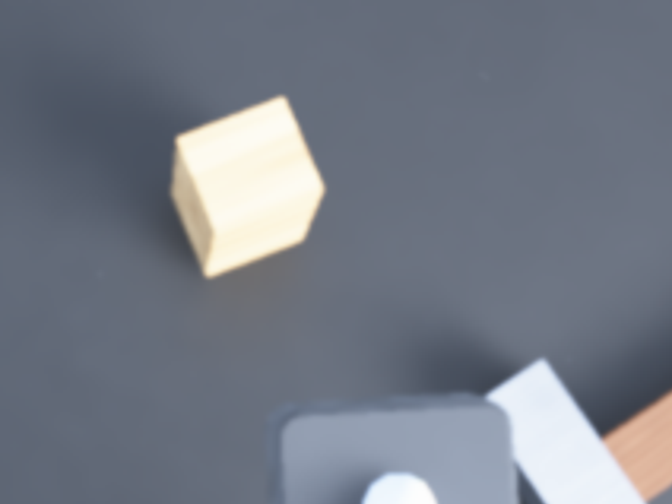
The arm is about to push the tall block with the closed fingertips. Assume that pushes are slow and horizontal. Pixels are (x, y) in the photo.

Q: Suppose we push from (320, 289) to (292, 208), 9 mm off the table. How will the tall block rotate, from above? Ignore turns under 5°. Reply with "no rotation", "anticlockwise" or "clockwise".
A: anticlockwise
